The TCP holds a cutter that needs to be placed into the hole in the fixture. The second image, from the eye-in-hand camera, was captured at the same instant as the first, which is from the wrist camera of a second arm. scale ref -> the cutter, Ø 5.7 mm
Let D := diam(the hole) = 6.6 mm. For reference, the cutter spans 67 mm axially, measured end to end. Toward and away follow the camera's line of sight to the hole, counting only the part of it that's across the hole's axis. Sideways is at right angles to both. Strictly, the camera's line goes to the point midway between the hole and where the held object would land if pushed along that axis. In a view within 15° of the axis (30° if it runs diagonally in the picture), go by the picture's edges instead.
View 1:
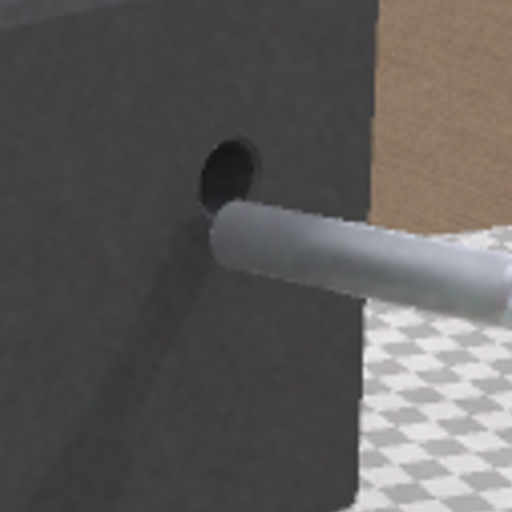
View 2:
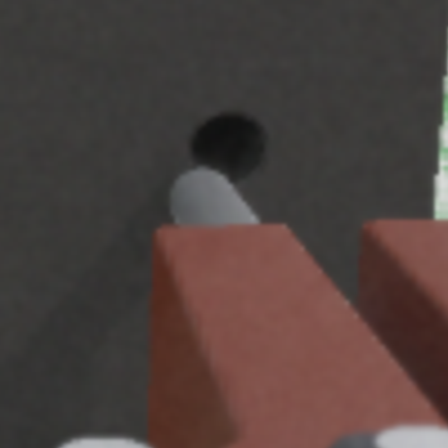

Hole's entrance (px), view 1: (230, 180)
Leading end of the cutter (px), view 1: (228, 232)
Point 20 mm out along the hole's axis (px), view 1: (413, 235)
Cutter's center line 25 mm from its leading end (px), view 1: (469, 283)
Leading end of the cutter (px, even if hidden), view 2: (199, 198)
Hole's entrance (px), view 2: (227, 151)
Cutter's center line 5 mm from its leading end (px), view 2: (210, 213)
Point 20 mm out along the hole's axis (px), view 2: (270, 229)
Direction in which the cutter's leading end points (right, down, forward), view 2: [-0.06, -0.33, 0.94]
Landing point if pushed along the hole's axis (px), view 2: (195, 188)
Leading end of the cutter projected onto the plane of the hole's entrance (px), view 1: (207, 225)
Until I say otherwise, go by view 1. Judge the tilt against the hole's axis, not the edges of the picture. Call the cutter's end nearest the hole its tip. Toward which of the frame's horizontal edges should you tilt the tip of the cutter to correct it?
Toward the top edge
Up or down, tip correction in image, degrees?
Up 5°
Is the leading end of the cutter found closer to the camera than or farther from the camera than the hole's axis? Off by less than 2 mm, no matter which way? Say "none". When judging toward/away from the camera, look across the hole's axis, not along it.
none
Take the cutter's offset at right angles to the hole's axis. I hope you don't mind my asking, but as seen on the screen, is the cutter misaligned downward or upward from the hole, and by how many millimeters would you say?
Downward, 4 mm
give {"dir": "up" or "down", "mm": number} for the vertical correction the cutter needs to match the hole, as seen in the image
{"dir": "up", "mm": 4}
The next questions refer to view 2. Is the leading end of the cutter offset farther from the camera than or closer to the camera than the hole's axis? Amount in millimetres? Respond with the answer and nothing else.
Farther, 2 mm
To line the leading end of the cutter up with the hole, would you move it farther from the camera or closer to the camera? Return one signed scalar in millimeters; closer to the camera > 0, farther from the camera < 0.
2
